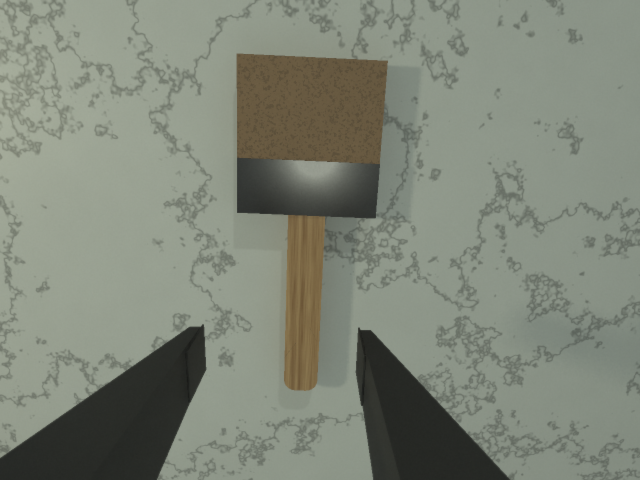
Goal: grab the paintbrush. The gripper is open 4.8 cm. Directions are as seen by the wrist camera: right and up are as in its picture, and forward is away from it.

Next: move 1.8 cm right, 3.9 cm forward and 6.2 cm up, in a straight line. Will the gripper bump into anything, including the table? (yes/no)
no
